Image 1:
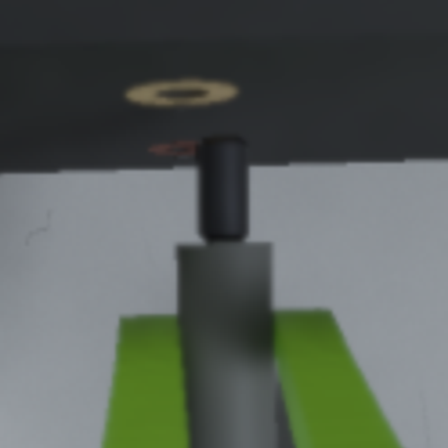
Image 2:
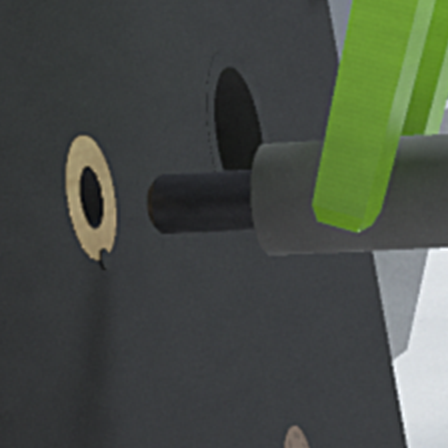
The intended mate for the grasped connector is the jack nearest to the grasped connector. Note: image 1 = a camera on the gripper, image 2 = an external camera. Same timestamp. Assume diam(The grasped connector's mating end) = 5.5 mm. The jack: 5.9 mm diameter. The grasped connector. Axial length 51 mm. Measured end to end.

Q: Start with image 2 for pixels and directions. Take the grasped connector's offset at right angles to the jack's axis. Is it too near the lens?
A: No
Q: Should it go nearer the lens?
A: Yes
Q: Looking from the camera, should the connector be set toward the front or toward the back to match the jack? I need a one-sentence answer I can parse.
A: It should be set toward the front.
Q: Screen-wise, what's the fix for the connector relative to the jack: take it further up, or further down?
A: Take it further up on the screen.
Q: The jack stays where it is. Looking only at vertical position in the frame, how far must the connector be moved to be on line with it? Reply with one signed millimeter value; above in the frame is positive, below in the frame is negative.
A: +1 mm
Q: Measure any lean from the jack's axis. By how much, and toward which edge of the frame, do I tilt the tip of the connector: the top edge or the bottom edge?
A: 5° toward the bottom edge
